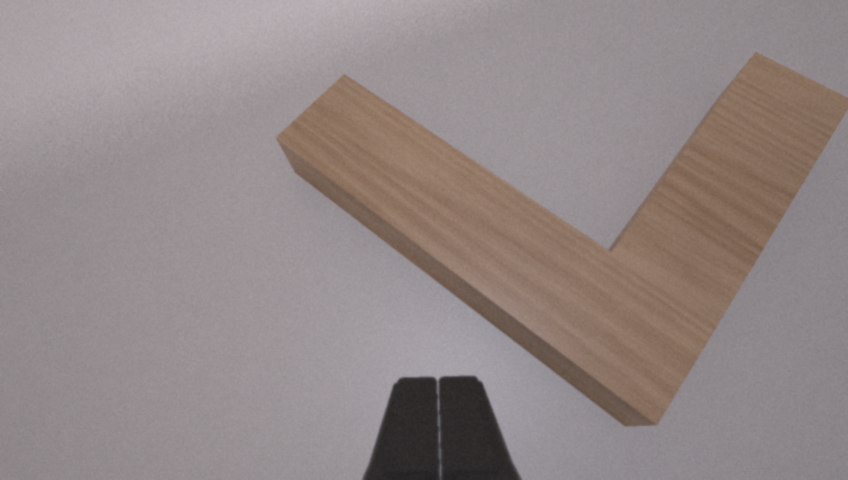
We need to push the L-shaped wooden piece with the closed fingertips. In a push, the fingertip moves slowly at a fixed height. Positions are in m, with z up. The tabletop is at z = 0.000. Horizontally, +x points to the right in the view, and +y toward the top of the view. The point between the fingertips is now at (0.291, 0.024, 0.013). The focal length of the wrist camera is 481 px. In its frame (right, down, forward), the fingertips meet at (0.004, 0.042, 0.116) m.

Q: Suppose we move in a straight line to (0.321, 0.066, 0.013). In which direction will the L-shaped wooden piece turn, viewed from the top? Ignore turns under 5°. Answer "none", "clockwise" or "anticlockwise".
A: none

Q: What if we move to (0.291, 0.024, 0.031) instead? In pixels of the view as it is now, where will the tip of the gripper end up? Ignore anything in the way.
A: (438, 413)
